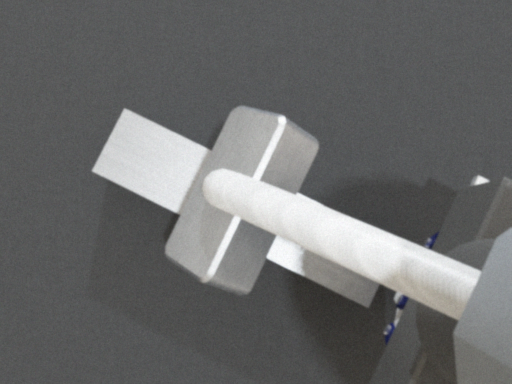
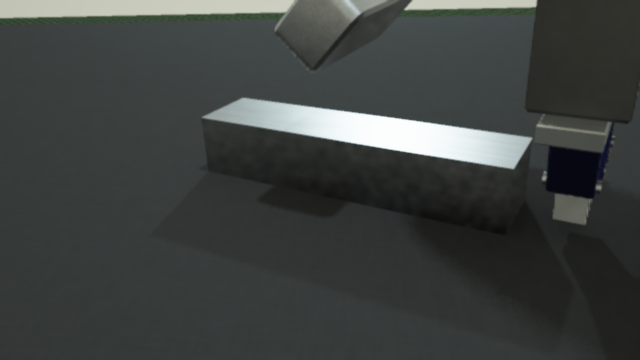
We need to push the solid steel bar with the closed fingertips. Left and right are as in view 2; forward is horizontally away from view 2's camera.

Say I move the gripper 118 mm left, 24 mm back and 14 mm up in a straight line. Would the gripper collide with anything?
Yes.
